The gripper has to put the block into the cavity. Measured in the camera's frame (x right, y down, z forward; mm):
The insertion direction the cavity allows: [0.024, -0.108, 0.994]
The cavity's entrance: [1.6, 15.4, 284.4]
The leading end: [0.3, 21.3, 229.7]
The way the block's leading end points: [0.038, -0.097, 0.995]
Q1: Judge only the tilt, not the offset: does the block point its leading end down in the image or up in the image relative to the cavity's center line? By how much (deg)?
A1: 1° down

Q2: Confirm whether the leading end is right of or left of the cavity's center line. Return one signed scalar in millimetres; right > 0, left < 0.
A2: 0.0

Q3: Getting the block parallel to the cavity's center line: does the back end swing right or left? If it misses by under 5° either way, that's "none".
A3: none

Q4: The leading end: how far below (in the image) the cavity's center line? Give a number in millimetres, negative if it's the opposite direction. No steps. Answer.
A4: -0.1
